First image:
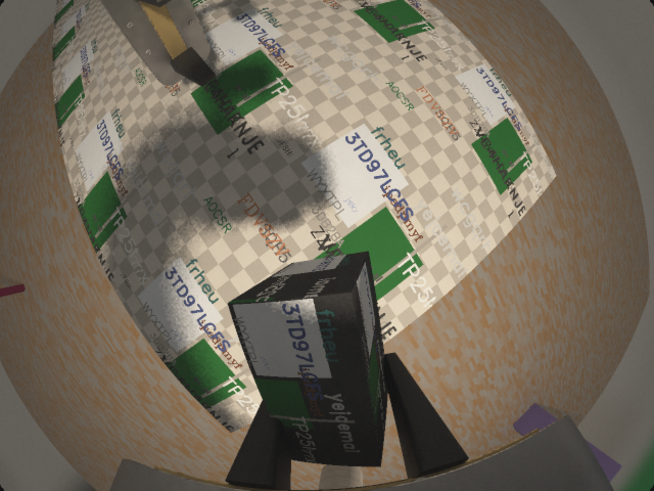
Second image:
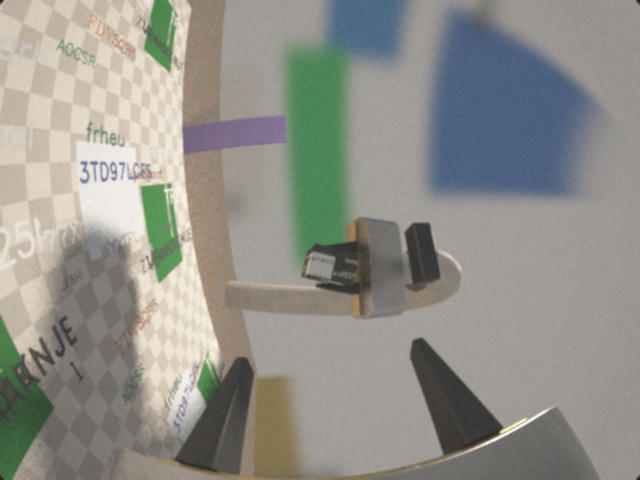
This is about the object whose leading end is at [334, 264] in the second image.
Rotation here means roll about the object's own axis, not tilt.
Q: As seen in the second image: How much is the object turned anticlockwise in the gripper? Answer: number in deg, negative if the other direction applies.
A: -14
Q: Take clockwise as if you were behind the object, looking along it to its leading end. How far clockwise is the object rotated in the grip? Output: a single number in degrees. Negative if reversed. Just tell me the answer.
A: -14
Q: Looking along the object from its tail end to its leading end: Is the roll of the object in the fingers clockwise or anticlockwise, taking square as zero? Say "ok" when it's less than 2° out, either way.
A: anticlockwise
